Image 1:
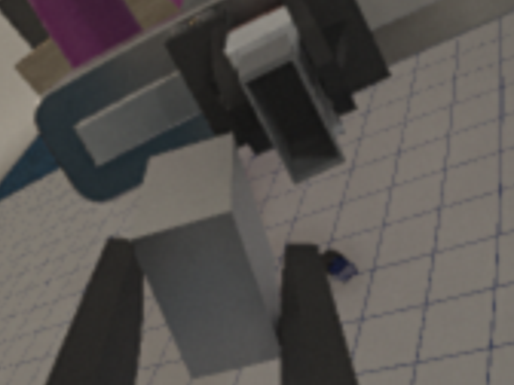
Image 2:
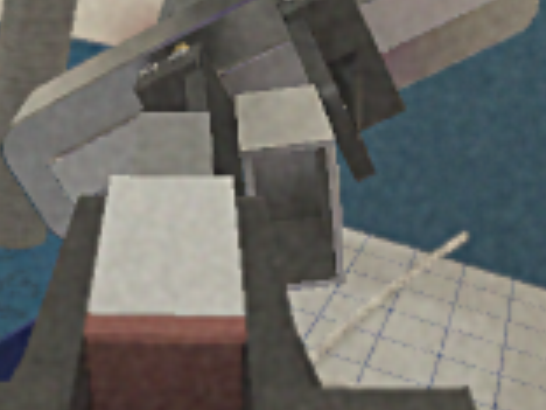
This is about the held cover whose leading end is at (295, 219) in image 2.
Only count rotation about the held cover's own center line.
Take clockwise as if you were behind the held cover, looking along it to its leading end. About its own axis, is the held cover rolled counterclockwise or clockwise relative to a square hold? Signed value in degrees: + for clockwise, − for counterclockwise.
-20

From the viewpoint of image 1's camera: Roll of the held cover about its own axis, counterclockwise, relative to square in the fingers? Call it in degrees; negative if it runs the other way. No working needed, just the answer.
20

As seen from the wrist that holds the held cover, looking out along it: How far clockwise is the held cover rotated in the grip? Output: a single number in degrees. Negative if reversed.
-20
